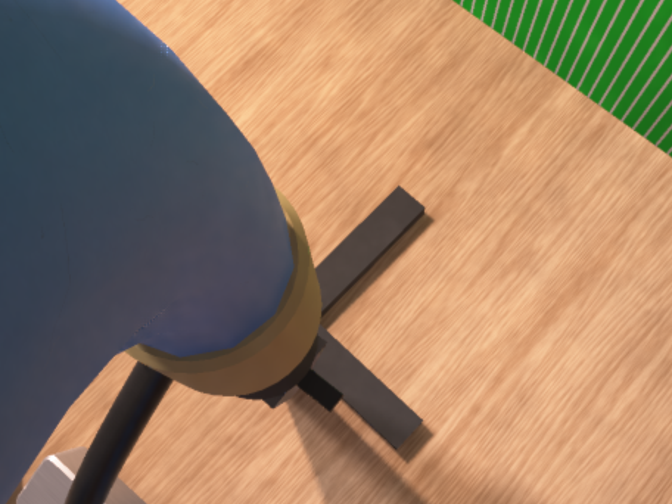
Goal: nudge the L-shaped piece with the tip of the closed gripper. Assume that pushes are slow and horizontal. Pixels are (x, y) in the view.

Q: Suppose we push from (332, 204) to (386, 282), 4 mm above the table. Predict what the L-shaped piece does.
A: It slides, and turns clockwise by about 20° (seen from above).
